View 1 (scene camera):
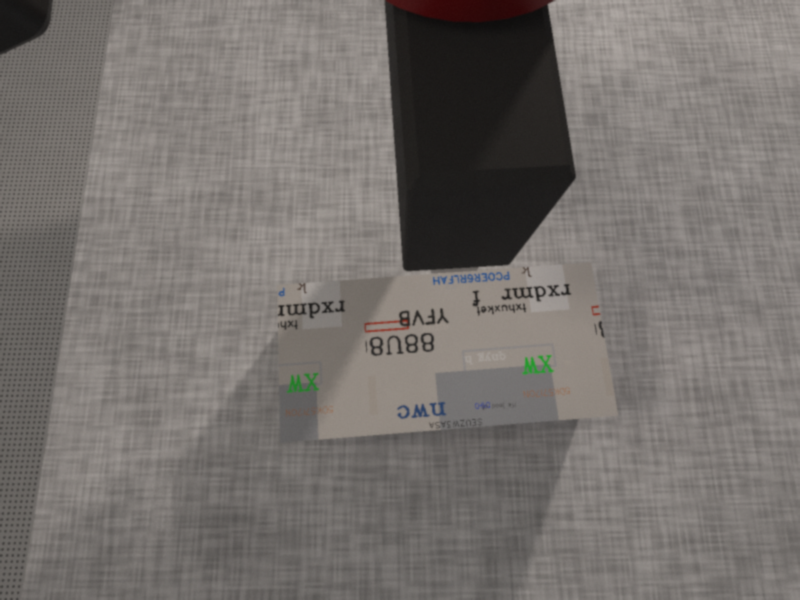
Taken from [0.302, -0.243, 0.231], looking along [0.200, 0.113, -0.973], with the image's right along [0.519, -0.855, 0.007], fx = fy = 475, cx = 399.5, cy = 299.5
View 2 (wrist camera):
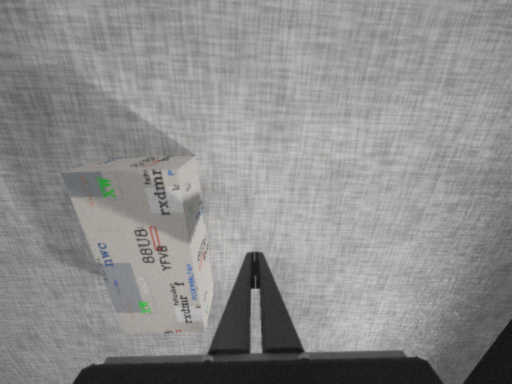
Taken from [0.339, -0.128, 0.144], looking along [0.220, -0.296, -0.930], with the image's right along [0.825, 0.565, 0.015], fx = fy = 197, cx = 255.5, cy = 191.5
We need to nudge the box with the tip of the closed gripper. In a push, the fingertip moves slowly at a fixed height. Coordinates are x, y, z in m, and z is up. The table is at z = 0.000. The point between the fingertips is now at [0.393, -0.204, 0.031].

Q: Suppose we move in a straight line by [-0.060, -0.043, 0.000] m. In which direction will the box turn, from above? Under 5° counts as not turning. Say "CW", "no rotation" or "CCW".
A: no rotation
